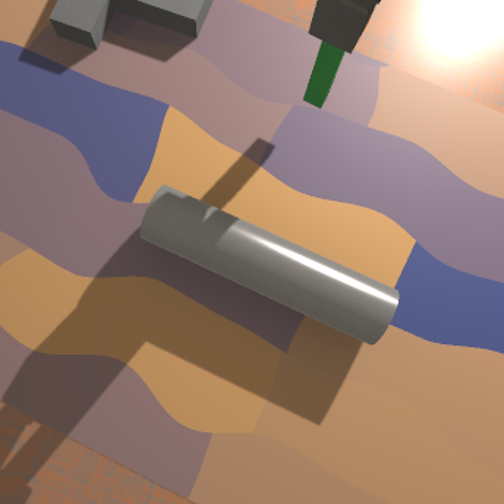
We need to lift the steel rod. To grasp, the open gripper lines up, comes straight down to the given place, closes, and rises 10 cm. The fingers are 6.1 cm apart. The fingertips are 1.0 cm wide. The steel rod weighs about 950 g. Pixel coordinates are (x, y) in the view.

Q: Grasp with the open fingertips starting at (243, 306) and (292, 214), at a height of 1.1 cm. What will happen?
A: It's held firmly, and lifts cleanly.
